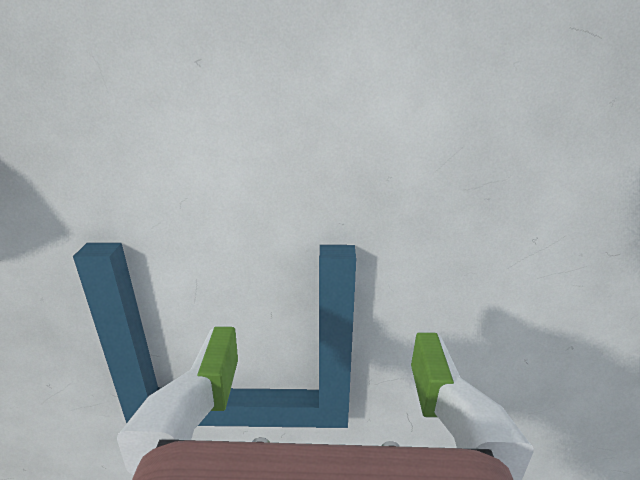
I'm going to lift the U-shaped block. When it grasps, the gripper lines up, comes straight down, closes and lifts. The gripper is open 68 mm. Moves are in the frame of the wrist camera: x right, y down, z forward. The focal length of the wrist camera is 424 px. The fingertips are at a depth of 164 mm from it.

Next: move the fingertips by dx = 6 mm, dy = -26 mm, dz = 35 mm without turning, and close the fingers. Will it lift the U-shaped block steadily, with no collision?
Yes

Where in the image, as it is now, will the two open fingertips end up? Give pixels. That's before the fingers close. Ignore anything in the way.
[265, 270] and [410, 274]

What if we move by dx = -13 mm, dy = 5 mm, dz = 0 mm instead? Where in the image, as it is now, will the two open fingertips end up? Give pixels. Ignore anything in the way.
[203, 356] and [379, 361]

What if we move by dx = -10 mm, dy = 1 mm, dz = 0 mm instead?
[210, 346] and [386, 351]

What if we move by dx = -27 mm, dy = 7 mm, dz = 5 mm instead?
[172, 358] and [343, 363]

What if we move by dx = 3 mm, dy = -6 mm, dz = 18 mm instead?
[253, 320] and [411, 324]

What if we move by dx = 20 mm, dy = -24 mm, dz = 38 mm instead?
[294, 273] and [437, 277]

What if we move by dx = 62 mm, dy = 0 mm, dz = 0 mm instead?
[397, 344] and [574, 349]

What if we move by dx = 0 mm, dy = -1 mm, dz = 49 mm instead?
[256, 318] and [391, 322]
